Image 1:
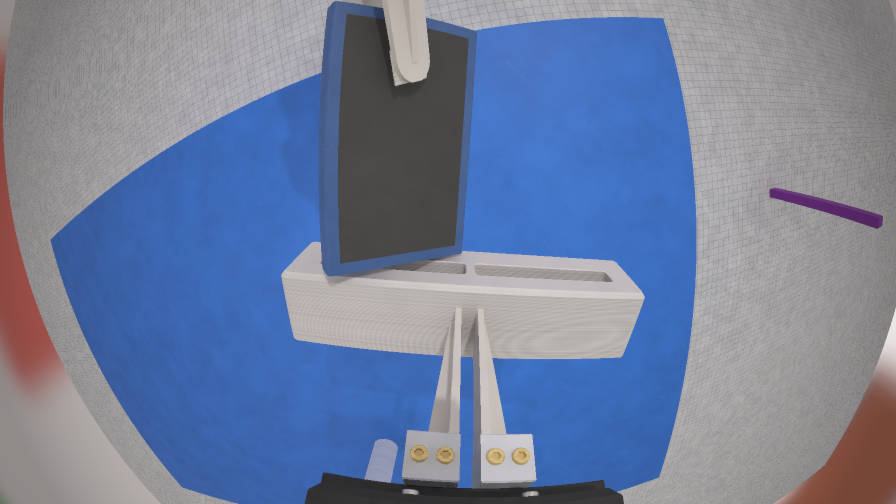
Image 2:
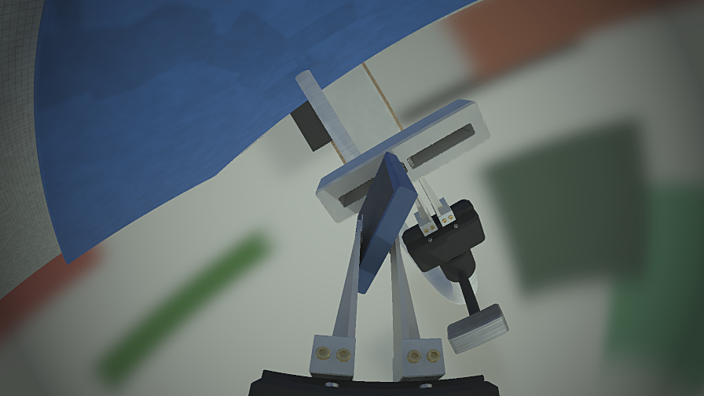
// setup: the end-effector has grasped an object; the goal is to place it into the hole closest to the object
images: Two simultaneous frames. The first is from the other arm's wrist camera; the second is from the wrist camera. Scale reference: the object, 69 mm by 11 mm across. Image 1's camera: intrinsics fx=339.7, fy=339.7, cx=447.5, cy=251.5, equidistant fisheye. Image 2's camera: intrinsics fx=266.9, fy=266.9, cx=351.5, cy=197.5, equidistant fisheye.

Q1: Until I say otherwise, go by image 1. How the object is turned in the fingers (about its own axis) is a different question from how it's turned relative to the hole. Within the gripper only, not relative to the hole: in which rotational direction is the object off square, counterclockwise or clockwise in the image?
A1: Clockwise
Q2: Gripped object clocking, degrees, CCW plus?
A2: -20°
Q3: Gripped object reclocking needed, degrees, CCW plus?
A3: +20°
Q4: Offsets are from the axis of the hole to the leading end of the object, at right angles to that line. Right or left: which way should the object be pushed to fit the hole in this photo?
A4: It should be pushed to the left.
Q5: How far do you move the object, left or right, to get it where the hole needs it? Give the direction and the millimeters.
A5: 2.0 mm left
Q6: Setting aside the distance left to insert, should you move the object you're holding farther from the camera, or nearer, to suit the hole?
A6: Farther
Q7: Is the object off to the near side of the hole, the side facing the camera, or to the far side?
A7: near
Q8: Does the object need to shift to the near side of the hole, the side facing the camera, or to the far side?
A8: far
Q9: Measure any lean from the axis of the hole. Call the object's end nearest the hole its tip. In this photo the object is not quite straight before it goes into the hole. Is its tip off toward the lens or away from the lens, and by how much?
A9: Toward the lens, 5°
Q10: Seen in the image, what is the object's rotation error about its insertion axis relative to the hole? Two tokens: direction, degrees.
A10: anticlockwise 36
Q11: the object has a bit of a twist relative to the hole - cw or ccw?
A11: ccw
